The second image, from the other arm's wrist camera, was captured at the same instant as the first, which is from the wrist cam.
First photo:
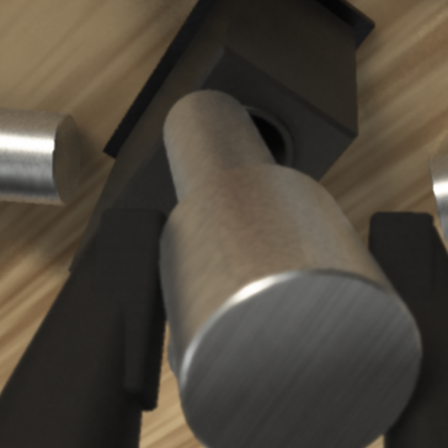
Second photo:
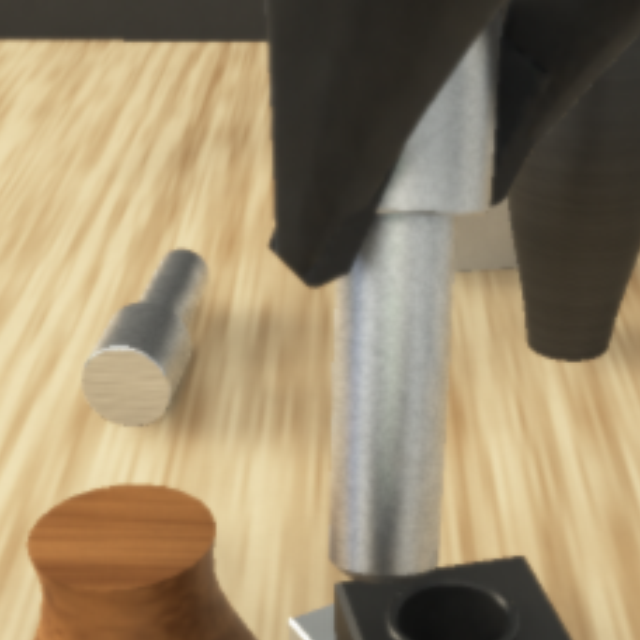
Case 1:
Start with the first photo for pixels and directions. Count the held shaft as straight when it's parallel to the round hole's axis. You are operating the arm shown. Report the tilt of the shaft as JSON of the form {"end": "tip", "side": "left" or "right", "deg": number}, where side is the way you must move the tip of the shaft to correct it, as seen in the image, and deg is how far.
{"end": "tip", "side": "right", "deg": 12.0}

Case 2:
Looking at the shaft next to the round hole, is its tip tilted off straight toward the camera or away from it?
Its tip is tilted off away from the camera.

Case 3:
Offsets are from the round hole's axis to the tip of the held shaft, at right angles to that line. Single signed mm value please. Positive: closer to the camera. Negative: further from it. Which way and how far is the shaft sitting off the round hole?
7

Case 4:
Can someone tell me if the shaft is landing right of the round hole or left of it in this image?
It's landing left of it.

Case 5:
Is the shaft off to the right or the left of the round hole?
It's off to the left.
